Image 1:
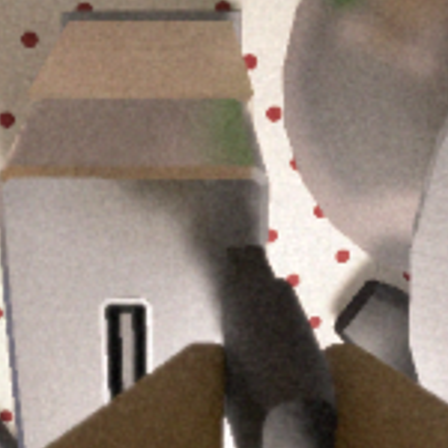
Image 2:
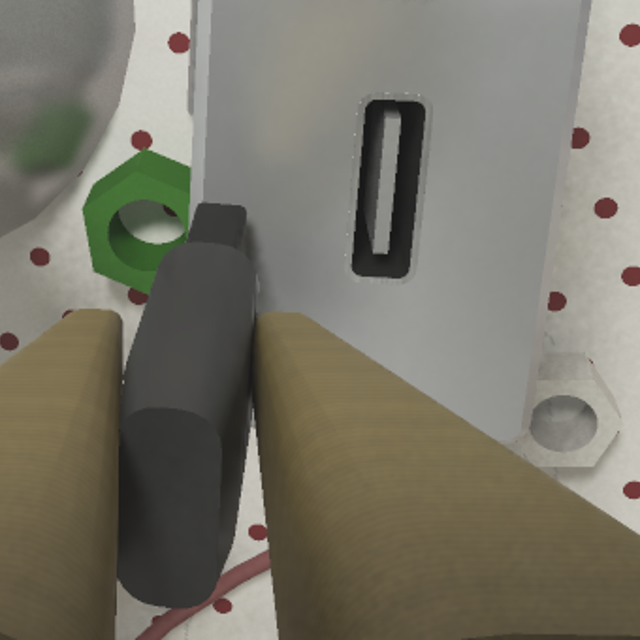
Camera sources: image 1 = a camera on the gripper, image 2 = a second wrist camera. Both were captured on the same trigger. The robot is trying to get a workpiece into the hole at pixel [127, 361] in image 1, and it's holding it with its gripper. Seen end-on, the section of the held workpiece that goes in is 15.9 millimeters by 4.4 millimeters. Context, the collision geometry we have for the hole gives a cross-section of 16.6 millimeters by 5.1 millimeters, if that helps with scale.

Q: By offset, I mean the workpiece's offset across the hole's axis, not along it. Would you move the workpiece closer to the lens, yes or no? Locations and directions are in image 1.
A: No
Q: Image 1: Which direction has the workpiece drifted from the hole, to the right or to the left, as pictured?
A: It has drifted to the right.
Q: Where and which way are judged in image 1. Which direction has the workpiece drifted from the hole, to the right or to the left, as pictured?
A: It has drifted to the right.
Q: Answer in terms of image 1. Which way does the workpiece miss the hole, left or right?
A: right
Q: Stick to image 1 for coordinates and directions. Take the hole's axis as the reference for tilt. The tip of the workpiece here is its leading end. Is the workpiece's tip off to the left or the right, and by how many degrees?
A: The left, 5°
